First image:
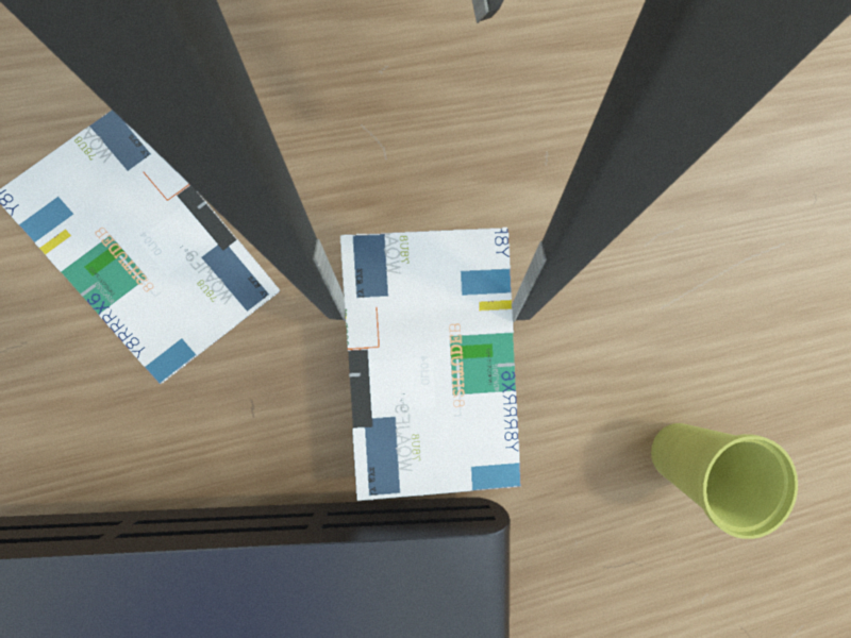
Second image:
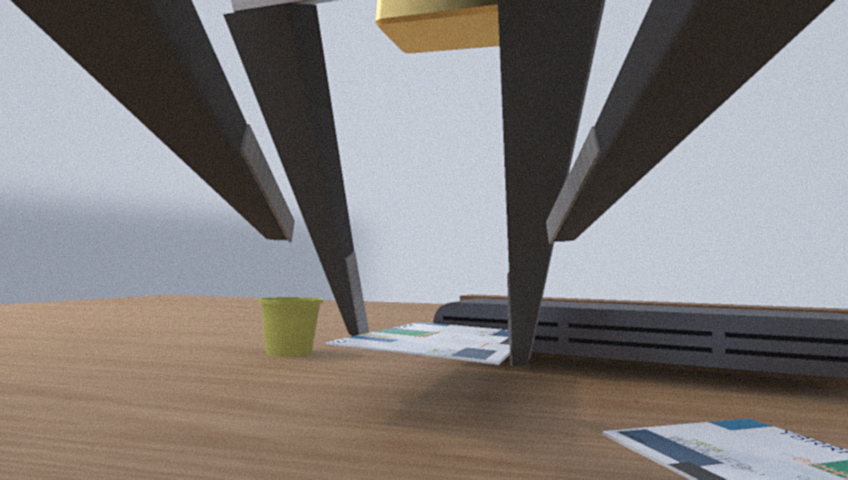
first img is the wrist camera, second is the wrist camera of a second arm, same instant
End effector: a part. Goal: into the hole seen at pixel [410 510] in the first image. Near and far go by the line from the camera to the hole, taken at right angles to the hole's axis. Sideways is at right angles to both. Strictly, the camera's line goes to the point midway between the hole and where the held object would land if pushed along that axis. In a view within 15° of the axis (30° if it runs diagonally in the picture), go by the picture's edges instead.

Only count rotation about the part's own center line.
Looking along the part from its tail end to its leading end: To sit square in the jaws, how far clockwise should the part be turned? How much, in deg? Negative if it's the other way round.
3

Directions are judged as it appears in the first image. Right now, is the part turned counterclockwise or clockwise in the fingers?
Counterclockwise
